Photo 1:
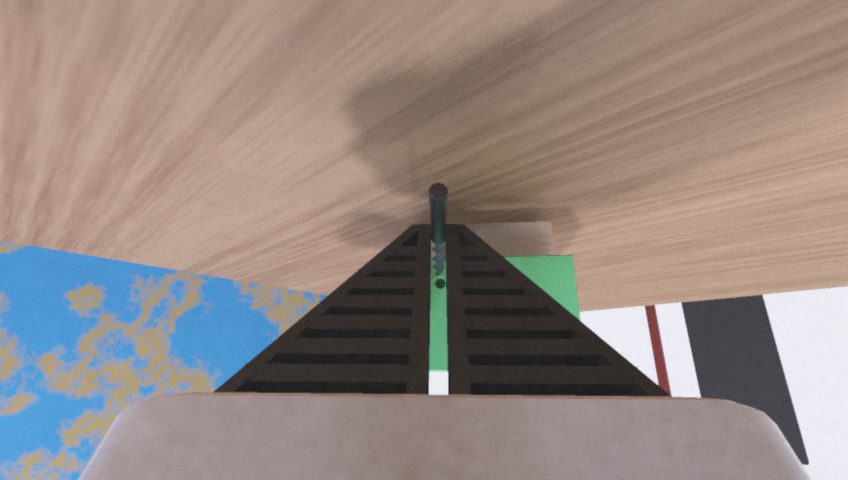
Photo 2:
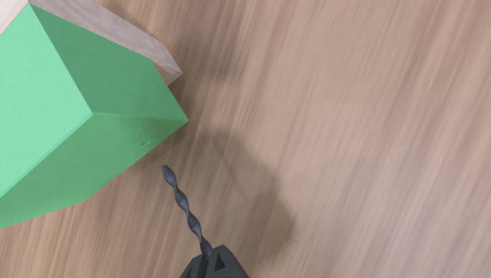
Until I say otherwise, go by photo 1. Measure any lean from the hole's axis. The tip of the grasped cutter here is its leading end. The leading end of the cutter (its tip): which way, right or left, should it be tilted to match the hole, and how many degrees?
Right, 5°

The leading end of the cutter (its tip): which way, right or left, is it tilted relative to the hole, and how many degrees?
Left, 5°

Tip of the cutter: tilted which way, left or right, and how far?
5° to the left

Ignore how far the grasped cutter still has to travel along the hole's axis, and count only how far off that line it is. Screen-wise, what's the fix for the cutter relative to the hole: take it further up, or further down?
Take it further down on the screen.

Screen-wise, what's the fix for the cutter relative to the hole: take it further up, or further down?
Take it further down on the screen.

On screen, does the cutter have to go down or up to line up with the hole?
Down
